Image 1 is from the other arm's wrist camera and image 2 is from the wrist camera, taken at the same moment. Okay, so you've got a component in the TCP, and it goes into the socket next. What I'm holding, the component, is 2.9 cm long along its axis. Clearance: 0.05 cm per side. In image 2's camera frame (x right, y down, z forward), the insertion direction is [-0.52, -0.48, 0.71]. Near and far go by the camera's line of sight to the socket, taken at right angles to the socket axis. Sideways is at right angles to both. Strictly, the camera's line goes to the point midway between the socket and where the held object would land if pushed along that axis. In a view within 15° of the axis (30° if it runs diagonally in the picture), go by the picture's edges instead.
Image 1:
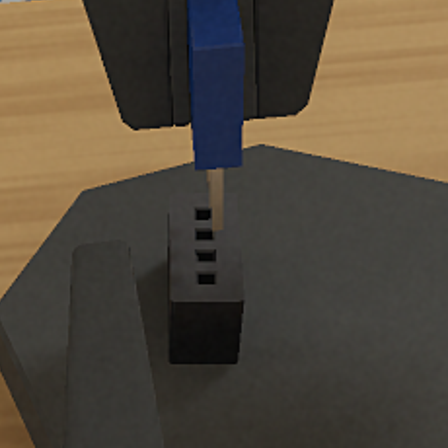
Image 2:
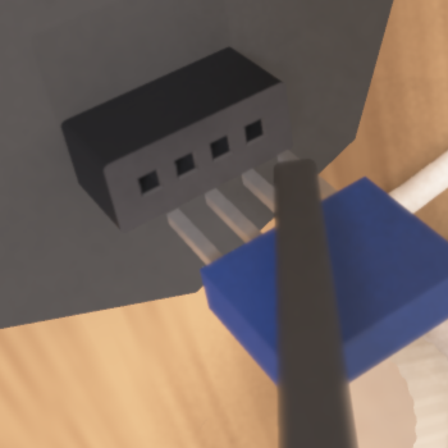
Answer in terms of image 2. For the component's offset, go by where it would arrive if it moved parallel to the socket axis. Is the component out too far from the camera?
No
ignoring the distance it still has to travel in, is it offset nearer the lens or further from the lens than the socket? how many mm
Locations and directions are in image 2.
nearer the lens, 1.3 mm
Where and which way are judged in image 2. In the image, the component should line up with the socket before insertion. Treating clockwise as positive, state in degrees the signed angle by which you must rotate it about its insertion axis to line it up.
+2°
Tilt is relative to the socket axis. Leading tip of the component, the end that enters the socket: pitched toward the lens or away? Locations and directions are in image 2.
Toward the lens
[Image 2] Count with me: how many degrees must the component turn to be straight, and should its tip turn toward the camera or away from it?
3 degrees, away from the camera.
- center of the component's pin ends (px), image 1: [213, 194]
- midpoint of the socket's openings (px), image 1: [205, 244]
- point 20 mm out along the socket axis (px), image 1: [212, 125]
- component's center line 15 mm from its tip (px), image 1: [213, 100]
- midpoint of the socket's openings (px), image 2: [204, 156]
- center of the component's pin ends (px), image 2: [229, 186]
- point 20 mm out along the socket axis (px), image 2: [299, 238]
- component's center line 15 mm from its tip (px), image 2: [306, 258]
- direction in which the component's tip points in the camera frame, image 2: [-0.53, -0.52, 0.67]
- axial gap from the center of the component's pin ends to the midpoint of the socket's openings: 8.0 mm
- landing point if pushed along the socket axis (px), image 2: [194, 155]
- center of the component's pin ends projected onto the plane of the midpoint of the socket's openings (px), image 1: [210, 239]
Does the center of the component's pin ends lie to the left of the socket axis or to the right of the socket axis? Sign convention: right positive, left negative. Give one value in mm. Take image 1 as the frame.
0.8
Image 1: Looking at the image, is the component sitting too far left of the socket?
No
